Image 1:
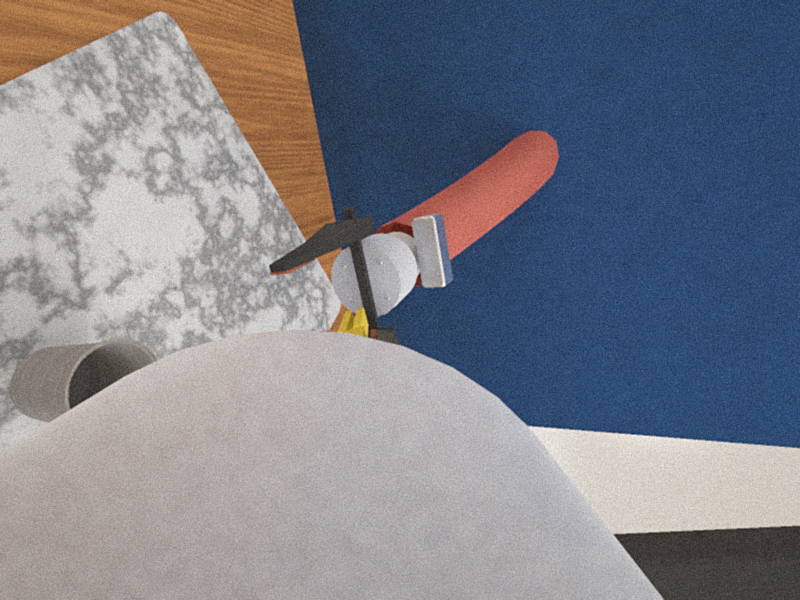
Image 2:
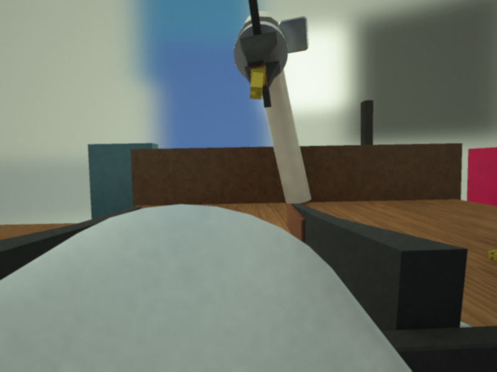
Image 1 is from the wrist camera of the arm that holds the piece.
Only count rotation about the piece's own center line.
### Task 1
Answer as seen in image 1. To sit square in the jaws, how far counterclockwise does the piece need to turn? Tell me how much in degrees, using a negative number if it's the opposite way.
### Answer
-14
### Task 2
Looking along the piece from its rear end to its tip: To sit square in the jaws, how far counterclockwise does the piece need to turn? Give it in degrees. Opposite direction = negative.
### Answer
-14
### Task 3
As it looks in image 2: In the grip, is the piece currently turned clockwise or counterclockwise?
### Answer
clockwise
